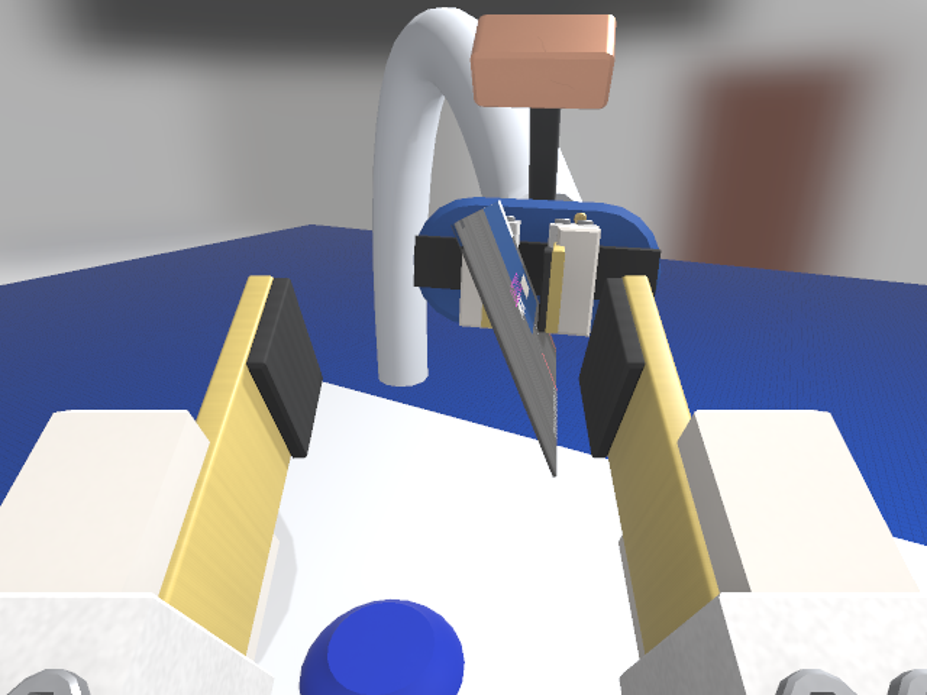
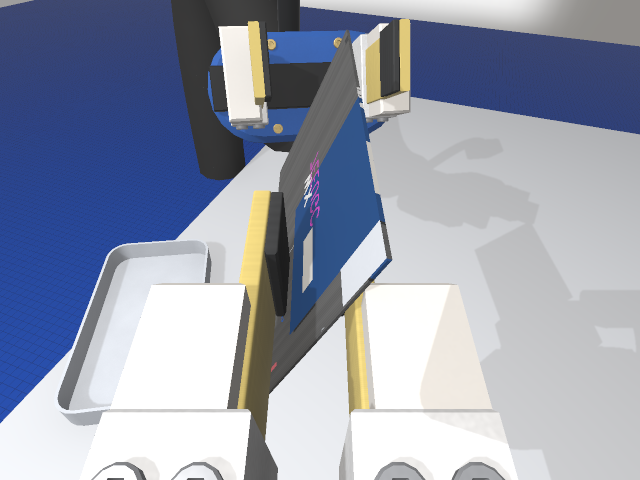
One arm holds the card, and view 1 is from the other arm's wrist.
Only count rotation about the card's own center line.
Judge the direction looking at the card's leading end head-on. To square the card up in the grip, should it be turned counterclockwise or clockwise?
Clockwise
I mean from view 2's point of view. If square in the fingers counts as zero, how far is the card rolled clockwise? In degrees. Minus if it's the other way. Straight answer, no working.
24.7
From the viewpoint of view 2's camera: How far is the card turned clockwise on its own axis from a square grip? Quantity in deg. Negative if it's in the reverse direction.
24.7
